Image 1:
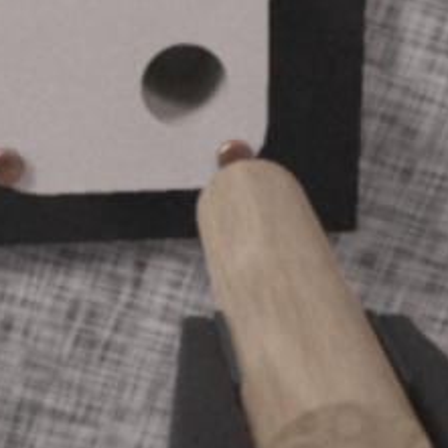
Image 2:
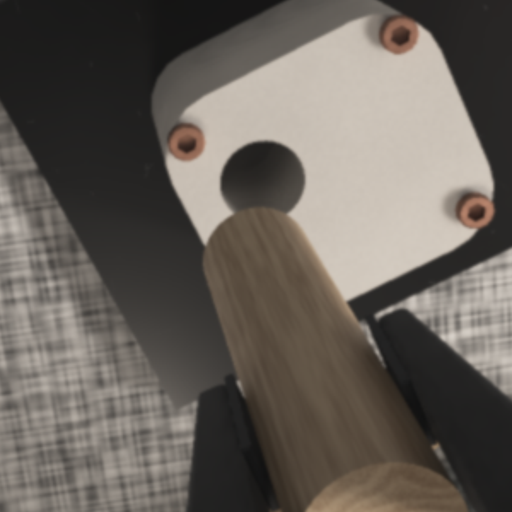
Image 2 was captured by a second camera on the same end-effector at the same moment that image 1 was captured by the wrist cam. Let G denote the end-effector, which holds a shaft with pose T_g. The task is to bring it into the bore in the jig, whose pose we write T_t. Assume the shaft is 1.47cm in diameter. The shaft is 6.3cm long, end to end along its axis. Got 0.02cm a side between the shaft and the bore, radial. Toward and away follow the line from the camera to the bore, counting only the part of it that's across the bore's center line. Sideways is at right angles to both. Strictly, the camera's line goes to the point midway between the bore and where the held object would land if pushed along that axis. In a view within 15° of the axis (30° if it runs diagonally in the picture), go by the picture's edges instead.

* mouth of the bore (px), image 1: (184, 86)
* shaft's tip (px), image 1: (251, 211)
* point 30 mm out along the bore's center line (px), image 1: (200, 139)
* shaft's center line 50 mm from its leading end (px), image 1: (318, 400)
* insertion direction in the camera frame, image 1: [-0.03, -0.33, 0.94]
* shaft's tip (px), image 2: (256, 258)
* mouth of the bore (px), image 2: (262, 182)
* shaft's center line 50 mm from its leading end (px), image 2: (346, 457)
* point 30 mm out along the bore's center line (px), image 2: (295, 242)
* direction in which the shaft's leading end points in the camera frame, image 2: [-0.08, -0.33, 0.94]
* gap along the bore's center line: 43.5 mm
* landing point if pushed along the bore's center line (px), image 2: (217, 166)
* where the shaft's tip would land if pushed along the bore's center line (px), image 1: (218, 120)
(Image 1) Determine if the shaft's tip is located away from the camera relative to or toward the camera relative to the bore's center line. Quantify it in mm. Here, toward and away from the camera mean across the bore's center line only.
away, 7.6 mm
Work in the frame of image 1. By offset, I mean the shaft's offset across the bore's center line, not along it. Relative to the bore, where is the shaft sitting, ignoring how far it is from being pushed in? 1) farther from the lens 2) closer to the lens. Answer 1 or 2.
1
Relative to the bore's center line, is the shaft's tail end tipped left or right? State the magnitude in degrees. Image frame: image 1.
0°
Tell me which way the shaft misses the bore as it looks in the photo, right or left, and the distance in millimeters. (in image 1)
Right, 3.6 millimeters
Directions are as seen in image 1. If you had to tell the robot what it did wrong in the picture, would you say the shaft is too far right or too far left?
I'd say it's too far right.
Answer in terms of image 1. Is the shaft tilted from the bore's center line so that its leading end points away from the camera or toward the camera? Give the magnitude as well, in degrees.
away, 1°
